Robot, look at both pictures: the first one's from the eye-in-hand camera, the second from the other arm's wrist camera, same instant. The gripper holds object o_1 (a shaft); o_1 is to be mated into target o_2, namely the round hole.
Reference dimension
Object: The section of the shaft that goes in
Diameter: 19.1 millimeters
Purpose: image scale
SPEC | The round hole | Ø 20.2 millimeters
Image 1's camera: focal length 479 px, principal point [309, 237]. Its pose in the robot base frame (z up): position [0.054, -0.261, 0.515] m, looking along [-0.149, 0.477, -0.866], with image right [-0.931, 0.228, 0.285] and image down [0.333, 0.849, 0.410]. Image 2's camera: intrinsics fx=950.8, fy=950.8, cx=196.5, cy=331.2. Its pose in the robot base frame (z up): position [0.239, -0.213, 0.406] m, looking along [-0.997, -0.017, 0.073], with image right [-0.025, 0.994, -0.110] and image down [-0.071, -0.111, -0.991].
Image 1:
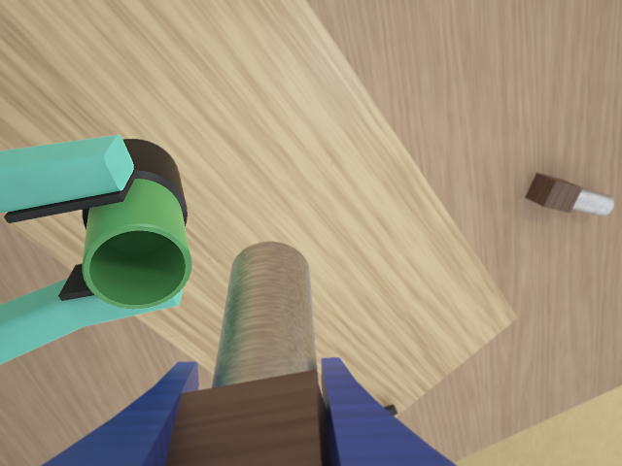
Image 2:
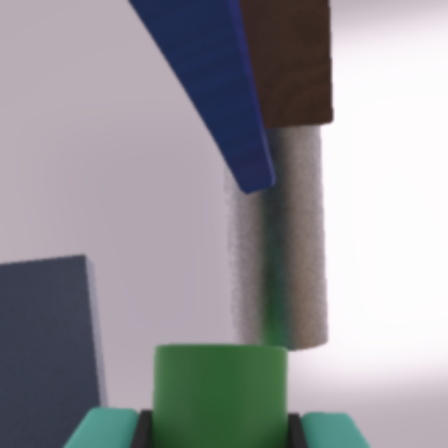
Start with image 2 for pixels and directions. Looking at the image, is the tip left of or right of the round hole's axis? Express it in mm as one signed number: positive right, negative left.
11
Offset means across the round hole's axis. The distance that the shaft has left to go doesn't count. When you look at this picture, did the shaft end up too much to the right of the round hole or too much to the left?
right
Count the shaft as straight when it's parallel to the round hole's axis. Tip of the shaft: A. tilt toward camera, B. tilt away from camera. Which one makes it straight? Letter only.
A
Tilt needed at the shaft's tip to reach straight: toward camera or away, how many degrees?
Toward, 15°
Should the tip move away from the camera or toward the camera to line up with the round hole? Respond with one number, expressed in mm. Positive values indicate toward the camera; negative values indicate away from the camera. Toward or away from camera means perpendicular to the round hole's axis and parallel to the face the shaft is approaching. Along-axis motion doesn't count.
28
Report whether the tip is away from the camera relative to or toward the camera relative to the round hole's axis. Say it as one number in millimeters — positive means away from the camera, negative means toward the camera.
28
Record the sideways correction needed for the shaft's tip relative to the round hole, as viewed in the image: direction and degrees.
Left, 4°
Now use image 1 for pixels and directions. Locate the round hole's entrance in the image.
[139, 269]
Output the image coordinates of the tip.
[270, 274]
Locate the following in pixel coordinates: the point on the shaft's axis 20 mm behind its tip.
[268, 331]
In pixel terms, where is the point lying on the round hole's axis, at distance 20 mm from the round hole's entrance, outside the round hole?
[141, 329]
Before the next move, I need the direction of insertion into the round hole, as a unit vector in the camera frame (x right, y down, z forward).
[-0.31, -0.52, 0.80]
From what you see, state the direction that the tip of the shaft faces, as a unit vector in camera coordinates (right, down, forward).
[-0.04, -0.52, 0.85]
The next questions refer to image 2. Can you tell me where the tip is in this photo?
[281, 341]
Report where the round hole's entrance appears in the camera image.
[221, 347]
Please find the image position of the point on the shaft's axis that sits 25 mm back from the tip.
[275, 217]
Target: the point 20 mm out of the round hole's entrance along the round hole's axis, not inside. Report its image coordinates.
[223, 232]
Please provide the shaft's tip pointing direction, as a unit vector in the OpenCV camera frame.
[0.06, 0.98, 0.19]
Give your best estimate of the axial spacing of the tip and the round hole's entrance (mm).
3
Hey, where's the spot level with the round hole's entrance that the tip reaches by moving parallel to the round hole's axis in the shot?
[281, 355]
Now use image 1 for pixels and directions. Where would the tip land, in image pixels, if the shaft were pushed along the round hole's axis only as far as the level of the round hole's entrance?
[267, 268]
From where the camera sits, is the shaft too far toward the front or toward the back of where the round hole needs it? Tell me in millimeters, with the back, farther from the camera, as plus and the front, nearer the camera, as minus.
+9 mm
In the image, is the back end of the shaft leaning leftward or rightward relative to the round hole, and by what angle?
Leftward, 15°
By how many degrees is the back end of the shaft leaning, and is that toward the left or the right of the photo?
15°, toward the left.
